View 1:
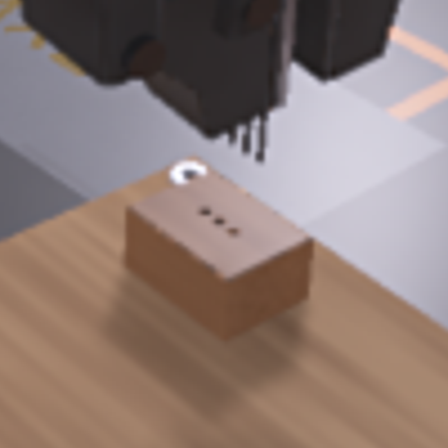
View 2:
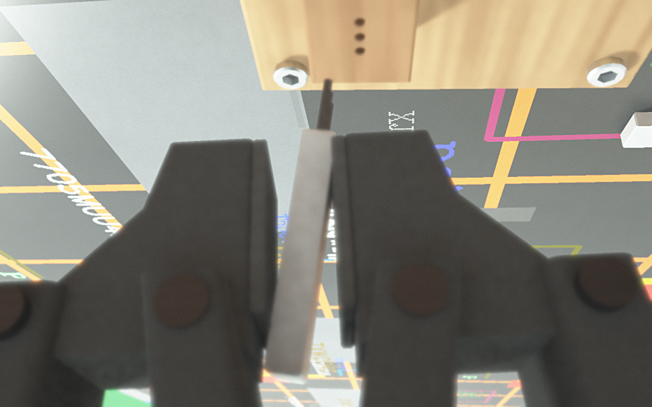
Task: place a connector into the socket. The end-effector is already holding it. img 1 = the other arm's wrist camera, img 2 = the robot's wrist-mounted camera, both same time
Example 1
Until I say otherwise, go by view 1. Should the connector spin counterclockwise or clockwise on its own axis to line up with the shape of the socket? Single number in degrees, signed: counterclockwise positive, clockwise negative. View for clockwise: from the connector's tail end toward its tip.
1.9
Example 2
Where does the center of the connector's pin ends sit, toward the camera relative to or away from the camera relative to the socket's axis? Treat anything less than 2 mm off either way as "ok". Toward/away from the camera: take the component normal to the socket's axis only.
Away
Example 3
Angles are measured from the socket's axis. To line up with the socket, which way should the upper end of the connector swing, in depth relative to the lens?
Toward the lens
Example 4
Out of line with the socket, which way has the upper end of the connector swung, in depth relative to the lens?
Away from the lens
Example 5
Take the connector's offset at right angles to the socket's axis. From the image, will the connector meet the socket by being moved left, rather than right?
Yes
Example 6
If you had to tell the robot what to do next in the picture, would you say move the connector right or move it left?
I'd say move it left.
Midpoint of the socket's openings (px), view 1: (219, 221)
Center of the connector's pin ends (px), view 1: (245, 153)
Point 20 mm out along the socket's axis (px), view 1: (227, 77)
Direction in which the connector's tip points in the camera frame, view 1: [-0.09, 0.89, 0.45]
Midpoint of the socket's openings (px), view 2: (360, 37)
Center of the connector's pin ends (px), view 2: (328, 92)
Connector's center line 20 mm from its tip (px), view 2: (304, 257)
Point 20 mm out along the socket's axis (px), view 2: (358, 181)
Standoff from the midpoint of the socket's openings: 8.3 mm
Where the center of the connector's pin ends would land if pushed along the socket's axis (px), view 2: (331, 37)
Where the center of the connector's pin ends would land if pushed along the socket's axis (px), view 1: (241, 210)
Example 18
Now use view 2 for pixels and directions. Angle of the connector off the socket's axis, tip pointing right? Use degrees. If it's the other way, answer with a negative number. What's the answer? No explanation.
5.4
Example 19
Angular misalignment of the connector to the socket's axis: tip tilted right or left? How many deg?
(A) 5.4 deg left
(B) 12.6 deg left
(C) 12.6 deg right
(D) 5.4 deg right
D
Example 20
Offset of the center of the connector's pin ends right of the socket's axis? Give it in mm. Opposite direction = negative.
-3.5
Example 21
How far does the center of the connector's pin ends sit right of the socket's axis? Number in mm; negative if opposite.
-3.5
